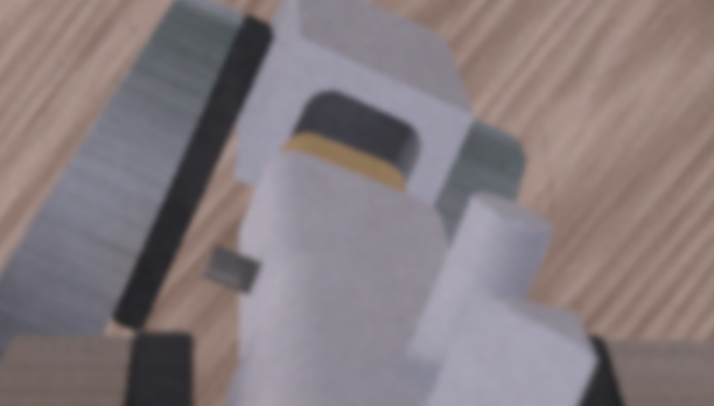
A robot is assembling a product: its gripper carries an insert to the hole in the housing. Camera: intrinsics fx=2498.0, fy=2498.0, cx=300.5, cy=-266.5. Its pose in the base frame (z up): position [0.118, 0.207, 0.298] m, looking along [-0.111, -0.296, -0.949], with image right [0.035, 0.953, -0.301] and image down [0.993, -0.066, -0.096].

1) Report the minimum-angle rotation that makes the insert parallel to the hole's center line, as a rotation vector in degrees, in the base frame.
[1, -1, 0]

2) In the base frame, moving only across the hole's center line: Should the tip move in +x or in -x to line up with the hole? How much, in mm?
+x, 0.6 mm

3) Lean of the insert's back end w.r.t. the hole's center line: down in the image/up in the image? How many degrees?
Down, 1°

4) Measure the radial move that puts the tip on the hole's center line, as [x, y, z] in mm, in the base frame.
[0.6, 1.3, -0.5]

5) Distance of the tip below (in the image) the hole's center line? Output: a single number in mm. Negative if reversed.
-0.6

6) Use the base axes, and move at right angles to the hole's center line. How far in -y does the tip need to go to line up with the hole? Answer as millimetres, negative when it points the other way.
-1.3
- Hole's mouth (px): [354, 146]
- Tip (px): [334, 189]
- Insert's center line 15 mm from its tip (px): [348, 280]
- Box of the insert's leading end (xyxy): [264, 132, 404, 247]
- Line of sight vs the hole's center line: 13°
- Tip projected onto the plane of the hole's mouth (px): [329, 136]
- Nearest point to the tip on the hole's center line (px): [362, 201]
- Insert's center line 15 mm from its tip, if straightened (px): [343, 273]
